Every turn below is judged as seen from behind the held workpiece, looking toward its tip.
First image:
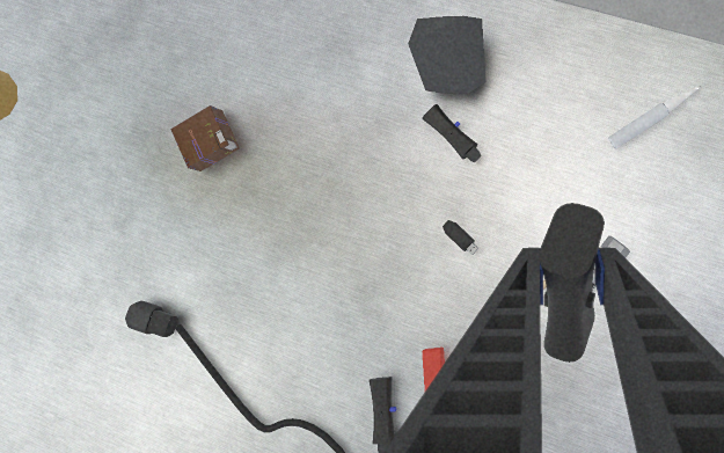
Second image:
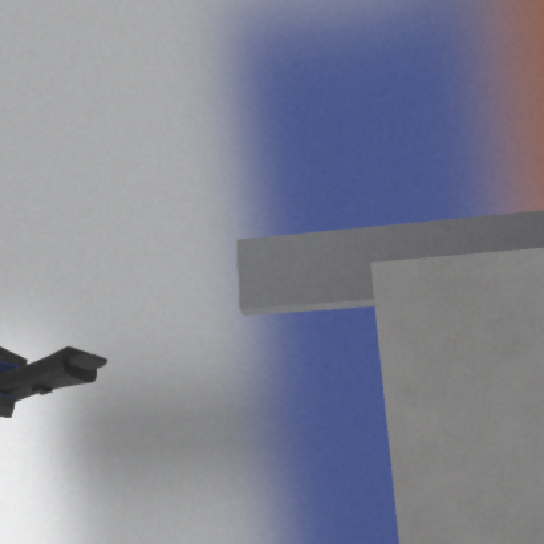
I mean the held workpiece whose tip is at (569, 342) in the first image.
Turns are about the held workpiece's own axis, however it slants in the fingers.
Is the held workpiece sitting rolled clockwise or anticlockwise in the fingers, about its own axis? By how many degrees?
19° clockwise

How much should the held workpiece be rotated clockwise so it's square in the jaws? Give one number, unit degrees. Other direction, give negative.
-19

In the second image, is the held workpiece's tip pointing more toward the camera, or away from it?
toward
